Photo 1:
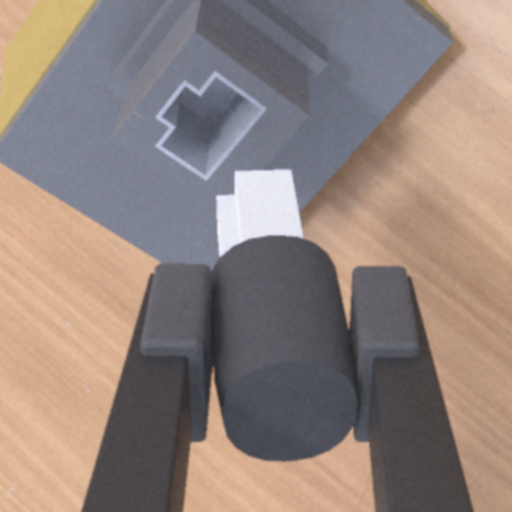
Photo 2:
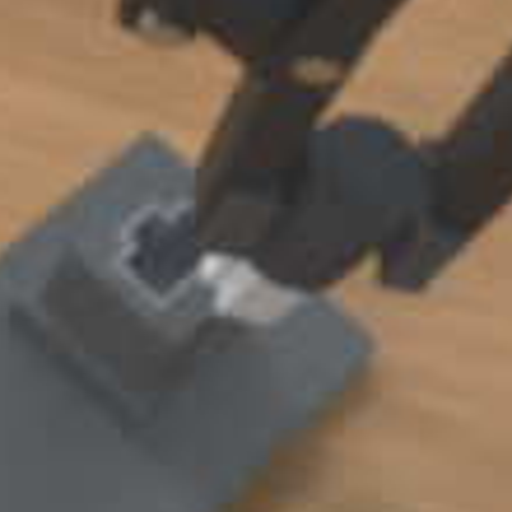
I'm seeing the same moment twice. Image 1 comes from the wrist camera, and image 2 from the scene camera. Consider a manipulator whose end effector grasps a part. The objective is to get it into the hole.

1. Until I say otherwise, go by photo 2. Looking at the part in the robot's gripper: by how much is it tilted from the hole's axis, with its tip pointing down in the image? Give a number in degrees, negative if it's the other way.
-4
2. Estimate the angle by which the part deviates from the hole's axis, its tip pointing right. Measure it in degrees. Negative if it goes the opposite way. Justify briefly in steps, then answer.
Tip at (247, 273)
30 mm back along its center line: (348, 187)
If it were straight, that would be at (325, 162)
The difference has a component of 26.4 px right
At about 9.03 px/mm, that's 26.4 / 9.03 = 2.9 mm
Its back end leans asin(2.9 / 30) = 6° that way, so its tip points left
Answer: -6
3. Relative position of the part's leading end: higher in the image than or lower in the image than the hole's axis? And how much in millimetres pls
5.8 mm lower
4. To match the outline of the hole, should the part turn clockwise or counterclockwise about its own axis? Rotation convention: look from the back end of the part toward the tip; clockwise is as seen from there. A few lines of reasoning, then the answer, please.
Across its tip, its midline runs from (211, 265) to (282, 281)
Matched to the hole, that would run from (221, 246) to (272, 300)
So it's rolled about 37° counterclockwise
Answer: clockwise
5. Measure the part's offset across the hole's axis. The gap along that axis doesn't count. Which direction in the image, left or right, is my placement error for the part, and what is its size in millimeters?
Right, 6.9 mm
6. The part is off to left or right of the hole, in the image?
Right
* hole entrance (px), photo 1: (210, 127)
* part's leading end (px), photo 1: (262, 210)
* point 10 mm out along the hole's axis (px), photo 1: (205, 164)
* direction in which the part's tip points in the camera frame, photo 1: [-0.14, -0.64, 0.76]
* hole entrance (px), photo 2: (173, 252)
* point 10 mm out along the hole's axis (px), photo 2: (195, 217)
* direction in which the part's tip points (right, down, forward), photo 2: [-0.55, 0.36, 0.75]
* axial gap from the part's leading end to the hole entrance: 10.1 mm
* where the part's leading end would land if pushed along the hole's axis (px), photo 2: (223, 307)
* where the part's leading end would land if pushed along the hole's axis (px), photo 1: (264, 171)
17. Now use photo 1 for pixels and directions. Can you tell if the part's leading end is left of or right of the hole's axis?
right
